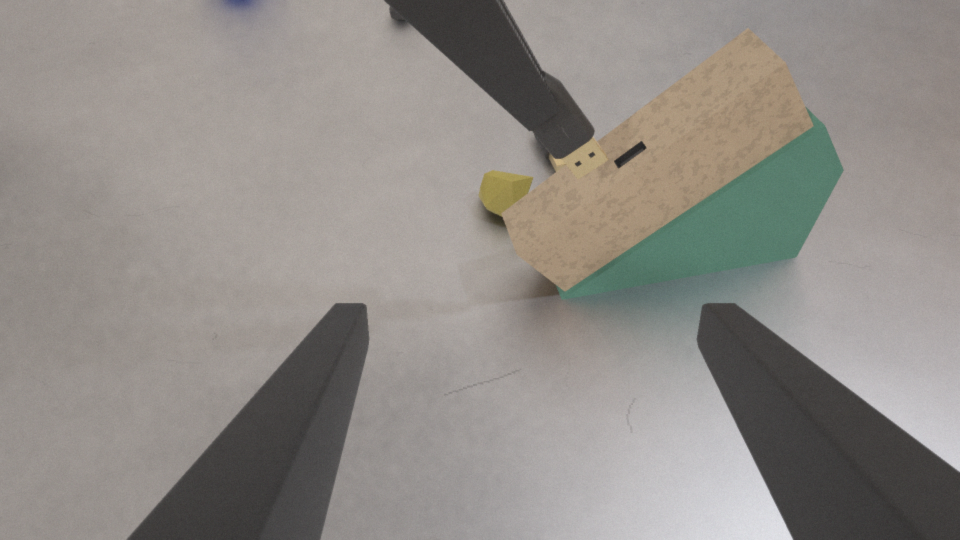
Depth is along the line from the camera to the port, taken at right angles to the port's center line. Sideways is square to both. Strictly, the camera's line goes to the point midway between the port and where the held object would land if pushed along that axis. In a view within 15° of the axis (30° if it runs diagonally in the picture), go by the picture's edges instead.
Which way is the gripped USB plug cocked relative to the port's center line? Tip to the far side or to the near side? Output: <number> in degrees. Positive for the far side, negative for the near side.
-7
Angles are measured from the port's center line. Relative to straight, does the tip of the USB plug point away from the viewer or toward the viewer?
toward
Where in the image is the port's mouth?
(630, 154)
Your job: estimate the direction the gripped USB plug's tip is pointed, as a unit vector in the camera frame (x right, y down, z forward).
[0.59, 0.54, 0.59]
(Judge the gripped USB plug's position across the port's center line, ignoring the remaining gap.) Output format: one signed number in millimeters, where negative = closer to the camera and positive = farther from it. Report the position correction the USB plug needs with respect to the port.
9.8
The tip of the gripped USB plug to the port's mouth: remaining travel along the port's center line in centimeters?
1.75 cm
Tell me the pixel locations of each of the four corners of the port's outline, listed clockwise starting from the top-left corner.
(613, 161), (641, 140), (647, 148), (618, 169)
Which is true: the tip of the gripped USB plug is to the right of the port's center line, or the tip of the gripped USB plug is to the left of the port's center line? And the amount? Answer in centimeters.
left, 1.23 cm
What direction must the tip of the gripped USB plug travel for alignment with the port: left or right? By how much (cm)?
right, 1.23 cm
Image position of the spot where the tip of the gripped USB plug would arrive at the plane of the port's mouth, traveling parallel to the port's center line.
(615, 192)
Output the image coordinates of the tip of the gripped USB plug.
(591, 166)
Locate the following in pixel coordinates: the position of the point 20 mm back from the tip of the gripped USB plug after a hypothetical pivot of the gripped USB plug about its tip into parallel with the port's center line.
(560, 132)
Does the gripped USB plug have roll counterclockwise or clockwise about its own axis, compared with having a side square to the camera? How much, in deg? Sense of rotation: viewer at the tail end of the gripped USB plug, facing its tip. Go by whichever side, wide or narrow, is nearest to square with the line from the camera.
clockwise, 8°
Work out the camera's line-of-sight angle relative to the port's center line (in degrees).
45°
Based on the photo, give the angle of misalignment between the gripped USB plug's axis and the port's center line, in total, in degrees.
8°
